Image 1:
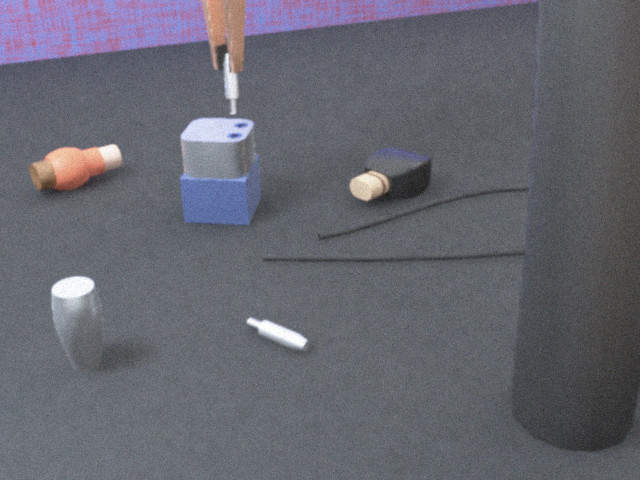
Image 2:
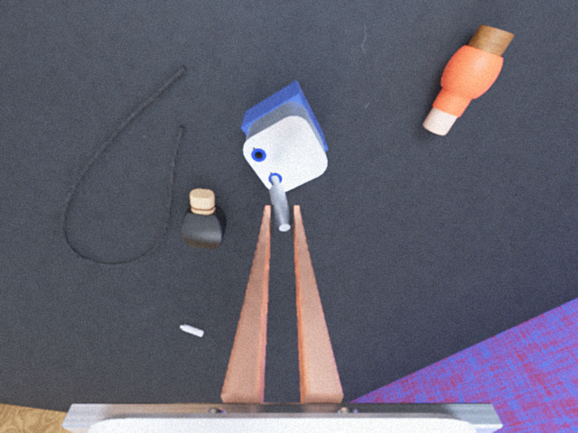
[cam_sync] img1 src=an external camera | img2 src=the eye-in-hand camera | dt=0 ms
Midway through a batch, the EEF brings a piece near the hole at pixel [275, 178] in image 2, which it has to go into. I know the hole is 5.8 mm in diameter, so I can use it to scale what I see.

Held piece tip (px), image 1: (233, 113)
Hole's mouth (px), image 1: (241, 125)
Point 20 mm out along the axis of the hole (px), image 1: (239, 98)
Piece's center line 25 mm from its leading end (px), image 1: (231, 77)
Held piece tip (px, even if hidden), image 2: (274, 178)
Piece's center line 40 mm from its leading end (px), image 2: (284, 225)
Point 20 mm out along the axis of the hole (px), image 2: (274, 195)
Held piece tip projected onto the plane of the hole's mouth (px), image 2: (274, 169)
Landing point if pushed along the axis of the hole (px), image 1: (234, 128)
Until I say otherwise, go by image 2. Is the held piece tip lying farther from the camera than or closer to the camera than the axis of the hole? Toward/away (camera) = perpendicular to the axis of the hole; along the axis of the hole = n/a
Closer
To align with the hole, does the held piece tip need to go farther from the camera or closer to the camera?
Farther
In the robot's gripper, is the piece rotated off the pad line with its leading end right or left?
Left
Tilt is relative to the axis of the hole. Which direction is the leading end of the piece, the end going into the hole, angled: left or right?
left
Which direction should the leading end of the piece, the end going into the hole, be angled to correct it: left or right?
right
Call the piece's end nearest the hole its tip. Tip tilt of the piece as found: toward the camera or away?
As found, the tip is tilted 9° toward the camera.
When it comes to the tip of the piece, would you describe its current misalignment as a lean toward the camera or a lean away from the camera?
Toward
